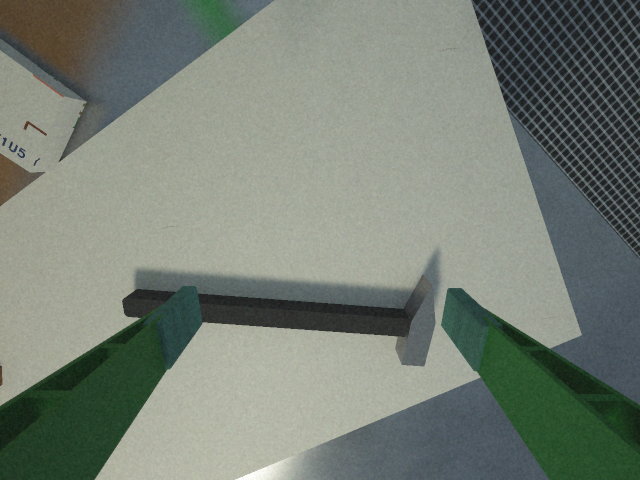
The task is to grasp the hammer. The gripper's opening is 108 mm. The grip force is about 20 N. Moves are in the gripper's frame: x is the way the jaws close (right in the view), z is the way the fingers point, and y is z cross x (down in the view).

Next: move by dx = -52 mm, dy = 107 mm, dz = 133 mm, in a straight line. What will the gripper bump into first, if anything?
The hammer

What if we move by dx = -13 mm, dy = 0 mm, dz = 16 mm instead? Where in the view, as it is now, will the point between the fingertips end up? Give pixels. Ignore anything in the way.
(295, 288)

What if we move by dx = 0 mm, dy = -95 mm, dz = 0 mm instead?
(324, 57)

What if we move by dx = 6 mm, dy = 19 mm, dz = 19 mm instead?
(332, 318)

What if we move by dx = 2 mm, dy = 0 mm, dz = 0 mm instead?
(326, 306)

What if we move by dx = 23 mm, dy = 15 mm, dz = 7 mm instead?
(367, 326)

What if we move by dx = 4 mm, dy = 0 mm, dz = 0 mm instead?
(330, 306)

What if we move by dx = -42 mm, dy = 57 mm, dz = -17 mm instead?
(227, 437)

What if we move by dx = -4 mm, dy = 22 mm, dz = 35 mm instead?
(314, 306)
